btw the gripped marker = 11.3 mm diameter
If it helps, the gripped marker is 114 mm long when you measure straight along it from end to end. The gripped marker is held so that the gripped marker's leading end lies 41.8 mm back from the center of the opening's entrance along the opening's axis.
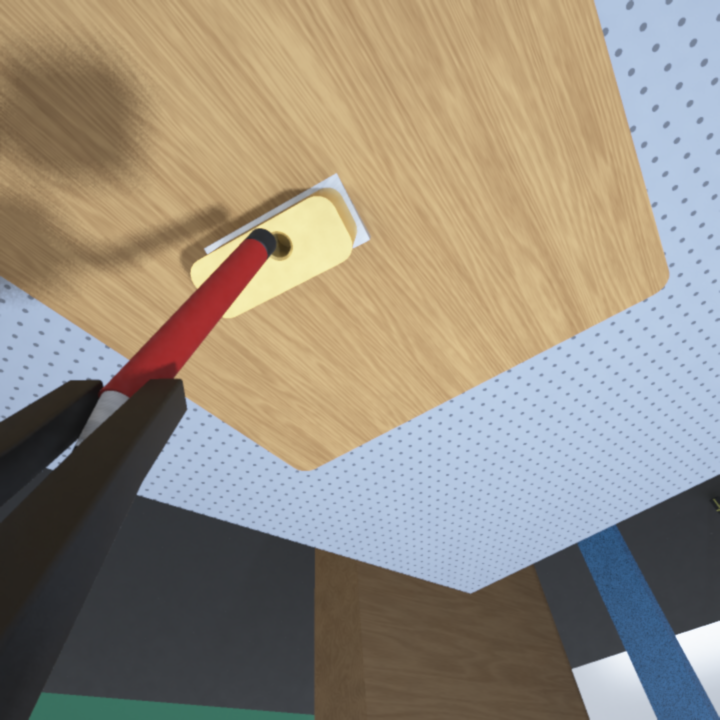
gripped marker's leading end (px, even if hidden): (263,240)
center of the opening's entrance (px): (278,246)
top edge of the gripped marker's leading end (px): (261,229)
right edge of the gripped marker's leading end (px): (274,241)
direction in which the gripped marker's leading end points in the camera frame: [0.20, -0.62, 0.76]
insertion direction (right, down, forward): [0.06, -0.45, 0.89]
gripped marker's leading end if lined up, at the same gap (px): (255,268)
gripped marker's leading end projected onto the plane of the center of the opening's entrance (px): (285,222)

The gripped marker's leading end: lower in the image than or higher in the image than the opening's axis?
higher

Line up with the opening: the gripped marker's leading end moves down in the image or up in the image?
down

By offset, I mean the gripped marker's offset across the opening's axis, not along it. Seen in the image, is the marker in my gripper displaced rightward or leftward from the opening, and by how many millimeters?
Rightward, 4.5 mm

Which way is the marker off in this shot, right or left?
It's off to the right.

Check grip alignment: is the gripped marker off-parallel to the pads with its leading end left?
no

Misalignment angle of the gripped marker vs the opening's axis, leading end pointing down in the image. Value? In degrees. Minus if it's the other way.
-12

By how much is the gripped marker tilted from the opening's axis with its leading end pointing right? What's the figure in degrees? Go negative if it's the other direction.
8
